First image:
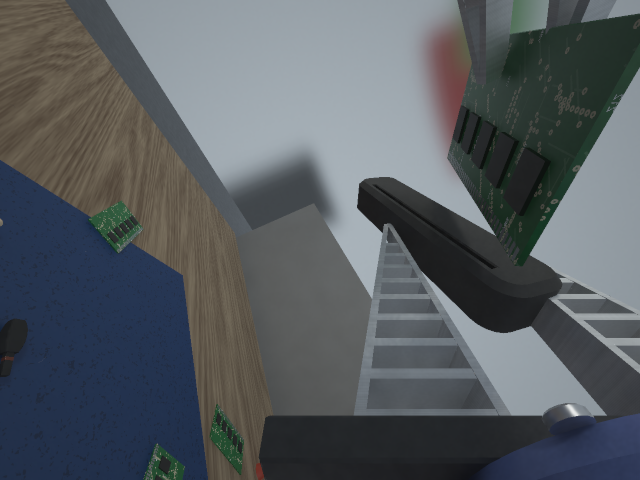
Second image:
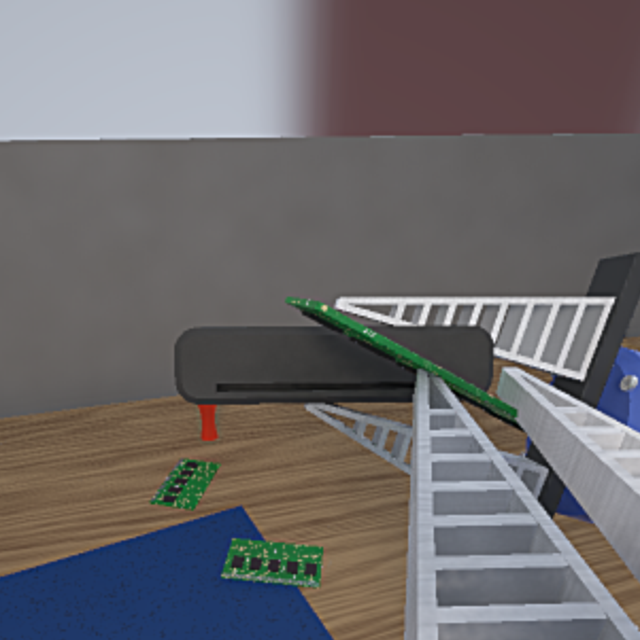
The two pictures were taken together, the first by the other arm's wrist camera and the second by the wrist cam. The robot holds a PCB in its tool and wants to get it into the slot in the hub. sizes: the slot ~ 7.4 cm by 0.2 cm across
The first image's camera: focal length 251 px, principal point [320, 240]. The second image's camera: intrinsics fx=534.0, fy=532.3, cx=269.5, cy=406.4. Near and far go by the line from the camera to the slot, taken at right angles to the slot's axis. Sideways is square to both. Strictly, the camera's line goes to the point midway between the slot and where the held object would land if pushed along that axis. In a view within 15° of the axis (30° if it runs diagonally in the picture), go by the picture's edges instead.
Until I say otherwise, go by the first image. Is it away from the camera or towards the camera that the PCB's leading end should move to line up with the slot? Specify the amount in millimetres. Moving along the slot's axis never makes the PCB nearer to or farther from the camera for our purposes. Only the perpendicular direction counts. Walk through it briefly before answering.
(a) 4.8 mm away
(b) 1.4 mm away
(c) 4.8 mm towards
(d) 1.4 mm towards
The first image: leading end at [471, 194], slot at [416, 213]
The second image: leading end at [402, 361], slot at [340, 387]
Let g be the gap along the axis, d the offset away from the first image's camera, and s the offset to the right in the first image
s ≈ 16.4 mm
In the first image it looks 9.4 mm out along the axis: 0.92 g + 0.4 d - 0.03 s = 9.4
In the second image it looks 9.6 mm out along the axis: 0.21 g - 0.97 d + 0.14 s = 9.6
Solving: g = 12.8 mm, d = -4.8 mm
Answer: a
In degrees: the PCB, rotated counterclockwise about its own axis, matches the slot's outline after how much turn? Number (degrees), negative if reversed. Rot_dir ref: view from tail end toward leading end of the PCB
28
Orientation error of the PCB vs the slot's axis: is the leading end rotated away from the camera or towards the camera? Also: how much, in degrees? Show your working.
If it were straight, the PCB would be seen about 72° from end-on
It's seen about 67° from end-on
Its tail end leans 72 - 67 = 5° towards the camera, so its leading end points away from the camera
Answer: 5° away
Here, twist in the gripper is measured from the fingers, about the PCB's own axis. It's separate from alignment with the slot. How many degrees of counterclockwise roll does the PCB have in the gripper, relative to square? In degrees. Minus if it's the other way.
-28
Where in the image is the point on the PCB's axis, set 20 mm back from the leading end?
[493, 131]
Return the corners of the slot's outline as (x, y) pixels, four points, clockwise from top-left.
[373, 185], [376, 184], [493, 264], [488, 265]
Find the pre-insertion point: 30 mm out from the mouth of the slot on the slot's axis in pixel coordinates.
[434, 134]
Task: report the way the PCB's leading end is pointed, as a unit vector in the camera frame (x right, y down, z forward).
[0.04, 0.81, 0.59]
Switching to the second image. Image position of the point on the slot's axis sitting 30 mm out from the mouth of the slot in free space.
[361, 402]
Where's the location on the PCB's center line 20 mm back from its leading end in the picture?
[431, 373]
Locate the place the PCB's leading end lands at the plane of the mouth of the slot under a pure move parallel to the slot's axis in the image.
[390, 358]
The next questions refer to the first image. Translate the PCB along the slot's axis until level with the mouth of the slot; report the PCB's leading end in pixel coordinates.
[460, 227]
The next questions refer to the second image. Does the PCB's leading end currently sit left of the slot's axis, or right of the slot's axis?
right
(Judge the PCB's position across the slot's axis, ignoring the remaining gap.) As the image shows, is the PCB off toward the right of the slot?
Yes
